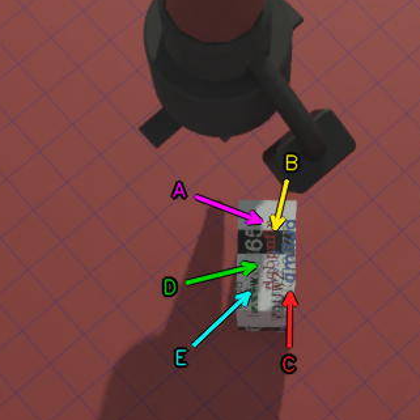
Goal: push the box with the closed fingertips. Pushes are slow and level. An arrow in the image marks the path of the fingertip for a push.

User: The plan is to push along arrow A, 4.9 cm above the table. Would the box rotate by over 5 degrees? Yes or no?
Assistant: Yes
